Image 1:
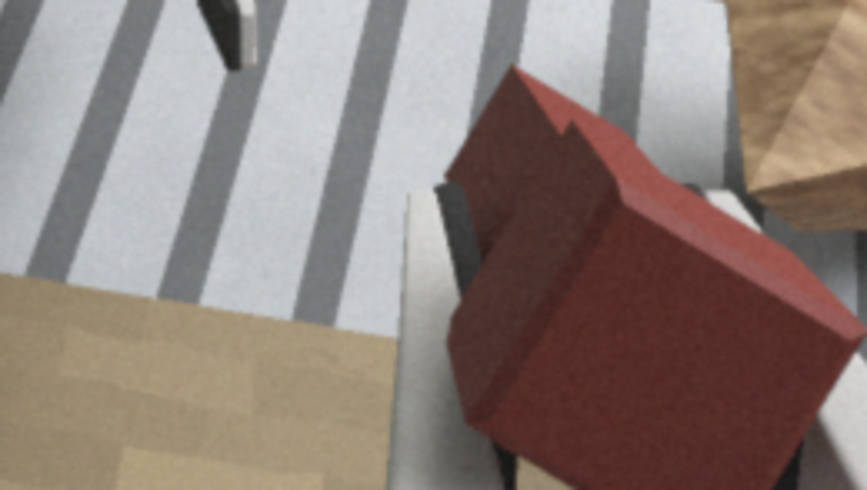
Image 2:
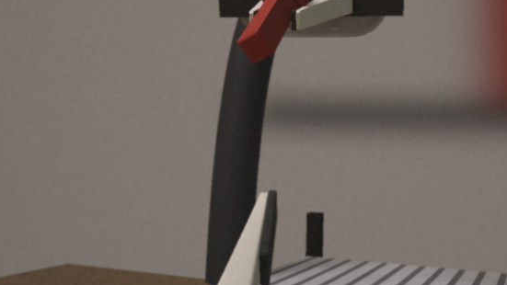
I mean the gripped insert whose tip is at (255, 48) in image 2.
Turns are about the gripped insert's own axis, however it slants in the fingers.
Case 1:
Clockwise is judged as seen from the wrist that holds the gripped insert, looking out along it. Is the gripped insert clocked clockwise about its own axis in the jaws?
yes
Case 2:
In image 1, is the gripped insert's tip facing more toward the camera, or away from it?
away
